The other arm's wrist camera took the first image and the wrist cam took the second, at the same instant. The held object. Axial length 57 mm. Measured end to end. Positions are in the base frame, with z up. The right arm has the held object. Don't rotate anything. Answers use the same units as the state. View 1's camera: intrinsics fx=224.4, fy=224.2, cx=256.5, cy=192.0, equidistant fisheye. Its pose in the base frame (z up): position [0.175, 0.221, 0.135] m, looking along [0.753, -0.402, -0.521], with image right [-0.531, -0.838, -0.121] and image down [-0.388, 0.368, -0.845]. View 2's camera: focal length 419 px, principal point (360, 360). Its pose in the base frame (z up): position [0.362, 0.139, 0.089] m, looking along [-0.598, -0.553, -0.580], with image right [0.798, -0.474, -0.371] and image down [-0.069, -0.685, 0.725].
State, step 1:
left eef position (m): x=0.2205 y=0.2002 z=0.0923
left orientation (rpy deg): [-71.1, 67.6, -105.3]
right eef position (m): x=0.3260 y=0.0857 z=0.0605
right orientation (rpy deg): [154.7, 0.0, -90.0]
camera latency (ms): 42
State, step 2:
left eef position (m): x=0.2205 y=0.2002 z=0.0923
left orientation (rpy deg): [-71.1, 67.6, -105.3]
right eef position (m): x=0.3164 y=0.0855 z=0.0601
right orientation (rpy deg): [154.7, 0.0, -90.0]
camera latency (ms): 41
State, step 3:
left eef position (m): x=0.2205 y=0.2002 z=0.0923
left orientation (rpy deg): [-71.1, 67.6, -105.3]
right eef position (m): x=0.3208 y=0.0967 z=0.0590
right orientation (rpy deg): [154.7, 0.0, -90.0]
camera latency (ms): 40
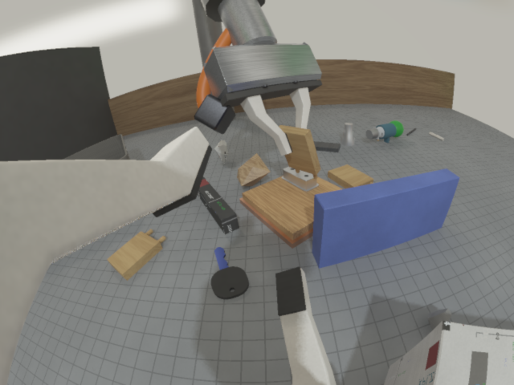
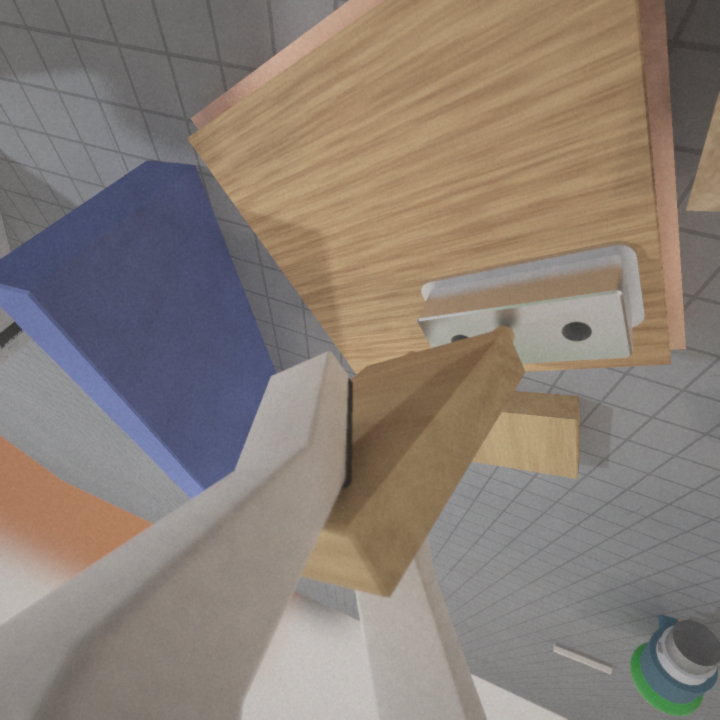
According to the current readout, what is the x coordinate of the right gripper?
0.3208
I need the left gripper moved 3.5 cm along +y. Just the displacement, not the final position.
x=0.0000 y=0.0350 z=0.0000
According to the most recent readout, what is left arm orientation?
[-71.1, 67.6, -105.3]
